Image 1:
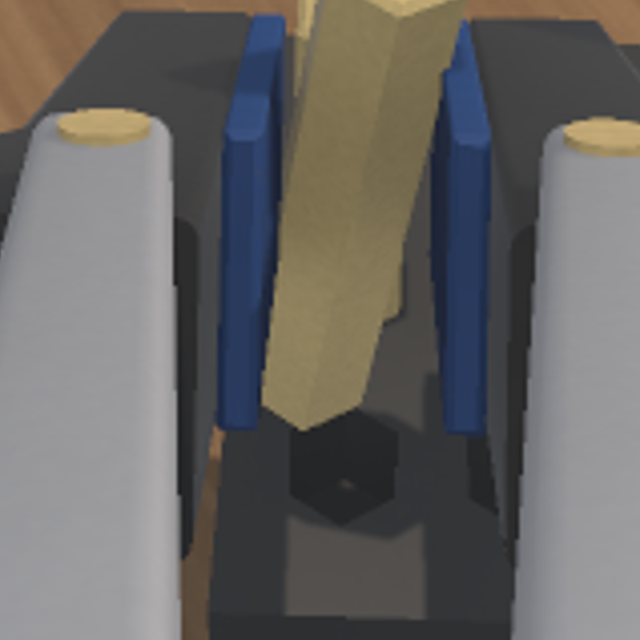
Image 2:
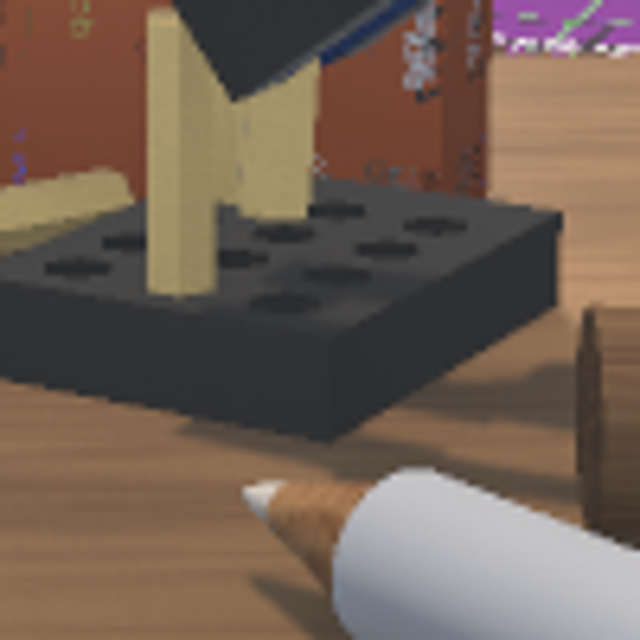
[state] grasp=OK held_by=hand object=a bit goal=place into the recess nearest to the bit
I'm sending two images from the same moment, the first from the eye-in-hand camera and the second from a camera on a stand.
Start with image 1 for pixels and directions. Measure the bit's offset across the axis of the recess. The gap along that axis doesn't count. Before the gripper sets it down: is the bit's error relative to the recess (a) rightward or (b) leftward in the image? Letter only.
b
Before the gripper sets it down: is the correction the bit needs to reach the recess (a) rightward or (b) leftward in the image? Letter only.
a
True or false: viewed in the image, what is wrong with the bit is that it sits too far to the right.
False
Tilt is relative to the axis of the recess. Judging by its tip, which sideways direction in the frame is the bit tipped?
Left
